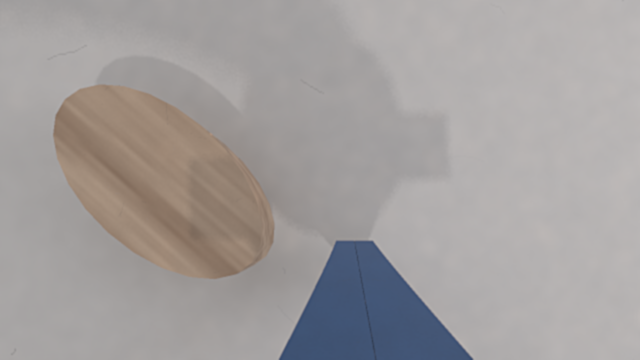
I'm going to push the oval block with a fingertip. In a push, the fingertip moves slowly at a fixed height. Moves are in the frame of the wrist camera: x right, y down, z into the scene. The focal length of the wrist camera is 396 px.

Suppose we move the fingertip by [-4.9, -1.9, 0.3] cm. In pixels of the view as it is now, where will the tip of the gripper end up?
[236, 207]

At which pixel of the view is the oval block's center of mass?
[173, 183]

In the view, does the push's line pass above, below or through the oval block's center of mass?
Through it

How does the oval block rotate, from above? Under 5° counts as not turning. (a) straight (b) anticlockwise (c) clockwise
a
